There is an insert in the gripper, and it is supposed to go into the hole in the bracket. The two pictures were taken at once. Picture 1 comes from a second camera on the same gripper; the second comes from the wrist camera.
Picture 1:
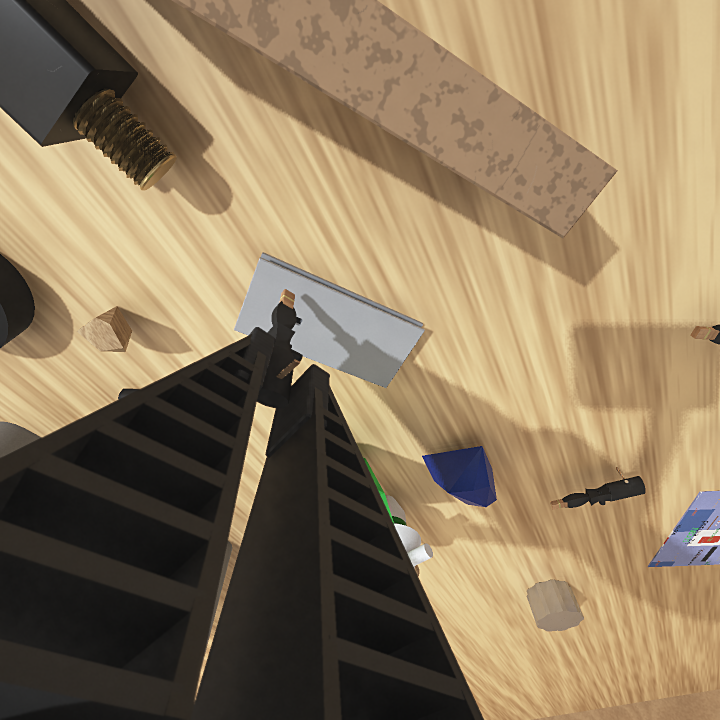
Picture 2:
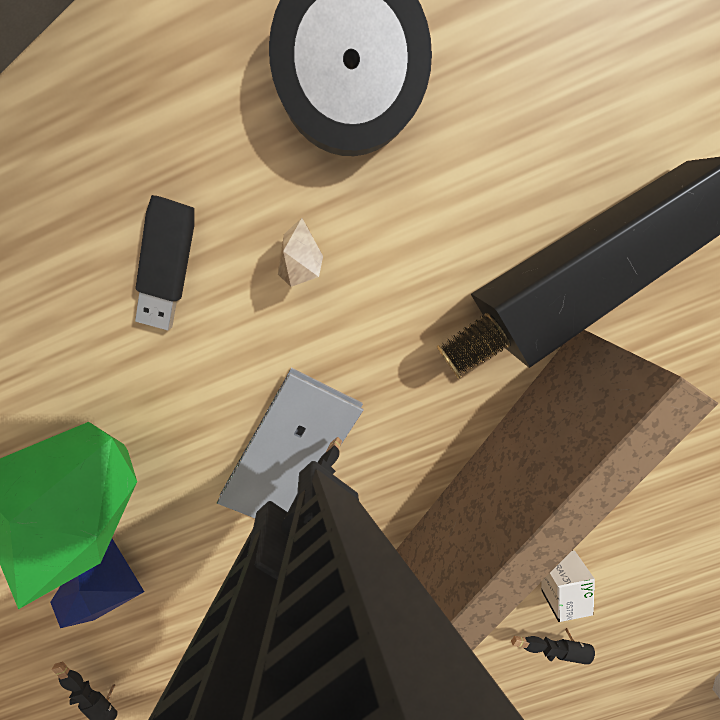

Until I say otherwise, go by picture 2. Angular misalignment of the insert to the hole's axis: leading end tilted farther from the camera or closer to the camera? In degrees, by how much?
Farther, 1 degree

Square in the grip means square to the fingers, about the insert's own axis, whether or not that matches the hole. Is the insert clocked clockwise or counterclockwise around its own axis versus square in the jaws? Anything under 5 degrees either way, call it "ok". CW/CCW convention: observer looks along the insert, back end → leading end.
ok

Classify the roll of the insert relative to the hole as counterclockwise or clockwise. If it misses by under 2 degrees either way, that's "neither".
Clockwise

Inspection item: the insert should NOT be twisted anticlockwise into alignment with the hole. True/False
False

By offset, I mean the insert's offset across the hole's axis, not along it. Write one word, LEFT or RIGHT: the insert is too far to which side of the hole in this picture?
RIGHT

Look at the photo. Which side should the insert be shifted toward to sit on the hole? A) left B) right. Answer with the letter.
A

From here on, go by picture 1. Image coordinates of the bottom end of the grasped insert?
[288, 293]

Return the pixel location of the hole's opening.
[295, 320]

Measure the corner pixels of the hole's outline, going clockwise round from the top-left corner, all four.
[290, 314], [303, 319], [299, 326], [287, 321]

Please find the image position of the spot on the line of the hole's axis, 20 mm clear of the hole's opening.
[289, 346]

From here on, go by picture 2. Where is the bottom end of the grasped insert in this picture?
[336, 441]

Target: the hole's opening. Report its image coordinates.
[299, 431]

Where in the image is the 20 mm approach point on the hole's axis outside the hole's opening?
[295, 459]

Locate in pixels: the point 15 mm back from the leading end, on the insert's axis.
[326, 462]

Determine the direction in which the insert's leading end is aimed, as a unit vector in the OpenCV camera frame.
[0.19, -0.32, 0.93]

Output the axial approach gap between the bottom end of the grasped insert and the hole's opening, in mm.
7.6 mm

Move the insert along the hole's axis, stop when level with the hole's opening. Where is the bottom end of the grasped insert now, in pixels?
[336, 432]

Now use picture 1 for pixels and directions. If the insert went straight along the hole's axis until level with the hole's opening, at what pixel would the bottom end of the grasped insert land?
[290, 285]
